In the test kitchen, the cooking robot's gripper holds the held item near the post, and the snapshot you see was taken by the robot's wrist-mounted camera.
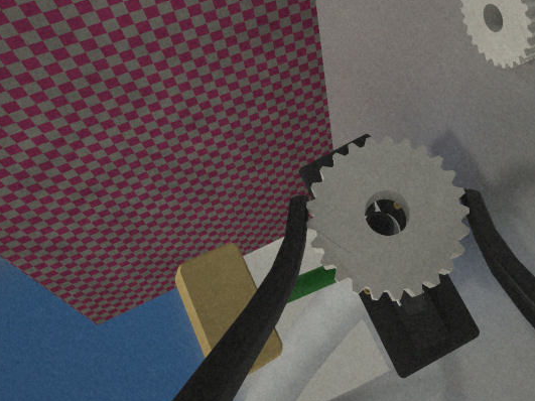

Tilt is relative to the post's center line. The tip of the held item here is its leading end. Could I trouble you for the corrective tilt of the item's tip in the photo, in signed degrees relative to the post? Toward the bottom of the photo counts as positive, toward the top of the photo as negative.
-5°
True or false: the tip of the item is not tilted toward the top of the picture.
True
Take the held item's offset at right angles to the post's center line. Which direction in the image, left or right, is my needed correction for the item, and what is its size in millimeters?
Left, 2 mm
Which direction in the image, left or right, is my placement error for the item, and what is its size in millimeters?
Right, 2 mm
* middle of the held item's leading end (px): (385, 219)
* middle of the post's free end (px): (378, 226)
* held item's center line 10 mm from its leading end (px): (387, 213)
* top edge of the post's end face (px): (378, 214)
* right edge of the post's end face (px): (390, 226)
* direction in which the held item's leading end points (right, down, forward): [0.03, 0.38, 0.92]
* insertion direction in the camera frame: [0.09, 0.31, 0.95]
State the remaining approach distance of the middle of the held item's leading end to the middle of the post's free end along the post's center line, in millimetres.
Can't tell exactly when looking along the axis: roughly 0 to 6 mm. A look from the side would settle it.
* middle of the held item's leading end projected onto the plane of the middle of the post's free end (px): (385, 220)
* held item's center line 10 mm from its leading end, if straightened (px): (385, 216)
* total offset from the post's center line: 3 mm
